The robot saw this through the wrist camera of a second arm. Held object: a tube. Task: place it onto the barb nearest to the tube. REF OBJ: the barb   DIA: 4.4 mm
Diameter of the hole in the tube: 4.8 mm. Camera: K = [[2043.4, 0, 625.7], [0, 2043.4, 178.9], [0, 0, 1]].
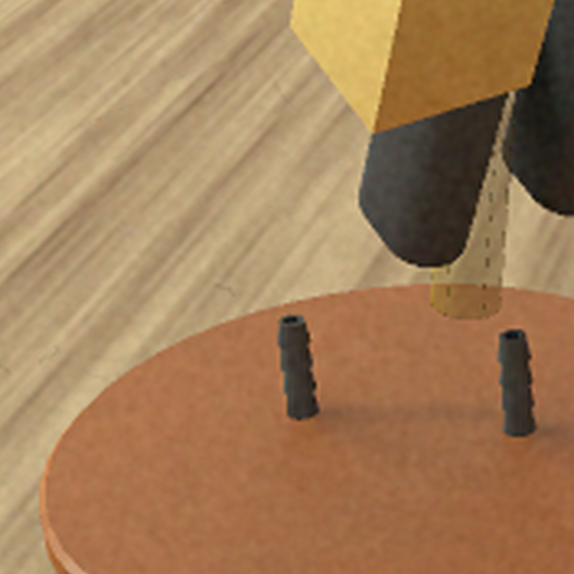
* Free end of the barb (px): (512, 335)
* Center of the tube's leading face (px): (465, 307)
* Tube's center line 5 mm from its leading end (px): (467, 270)
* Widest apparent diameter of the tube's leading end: 70 px
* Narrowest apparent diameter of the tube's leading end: 27 px
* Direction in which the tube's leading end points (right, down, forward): [-0.09, 0.94, 0.32]
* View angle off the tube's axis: 67.7 degrees
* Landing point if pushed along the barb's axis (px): (467, 332)
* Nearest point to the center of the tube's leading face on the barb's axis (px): (510, 310)
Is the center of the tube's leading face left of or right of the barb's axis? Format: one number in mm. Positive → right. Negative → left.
-5.7
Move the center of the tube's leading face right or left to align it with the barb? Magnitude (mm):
Right, 5.7 mm
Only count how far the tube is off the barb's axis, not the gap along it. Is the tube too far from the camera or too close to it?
Too far from the camera, by 2.0 mm.
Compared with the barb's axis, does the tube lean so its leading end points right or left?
Left
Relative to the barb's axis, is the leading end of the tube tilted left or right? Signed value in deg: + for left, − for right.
+8.2
